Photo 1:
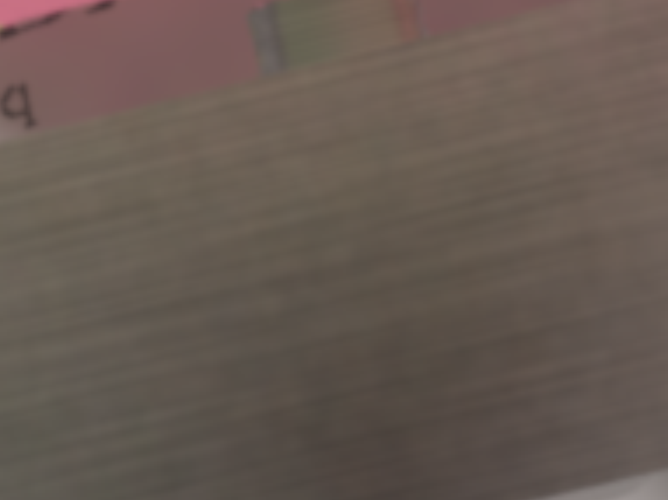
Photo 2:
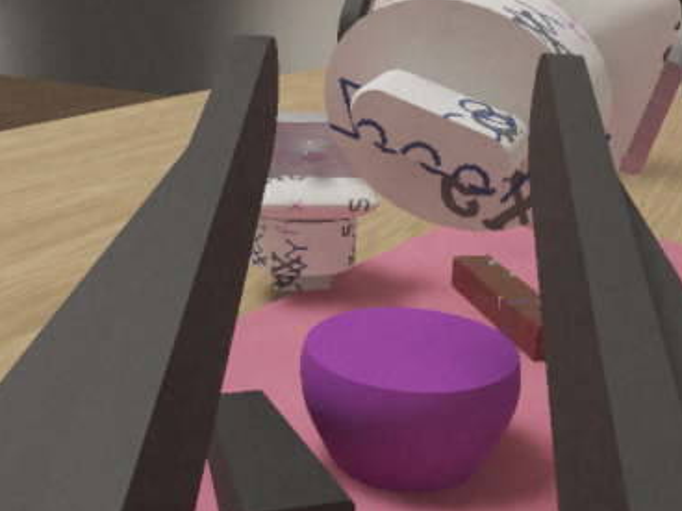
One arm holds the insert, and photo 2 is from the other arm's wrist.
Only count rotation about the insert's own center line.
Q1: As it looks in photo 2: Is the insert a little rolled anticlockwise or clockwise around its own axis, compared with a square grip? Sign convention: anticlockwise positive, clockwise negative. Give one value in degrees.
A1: -17
